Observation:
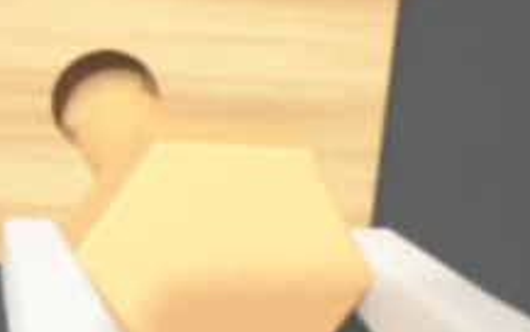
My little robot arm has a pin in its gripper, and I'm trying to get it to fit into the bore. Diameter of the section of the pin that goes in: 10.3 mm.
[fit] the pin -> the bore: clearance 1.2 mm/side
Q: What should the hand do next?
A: It's lined up and straight, so push it straight in.
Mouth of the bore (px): [105, 101]
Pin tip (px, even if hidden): [121, 129]
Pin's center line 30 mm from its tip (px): [194, 233]
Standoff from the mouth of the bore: 11 mm
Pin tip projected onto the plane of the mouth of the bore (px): [101, 101]
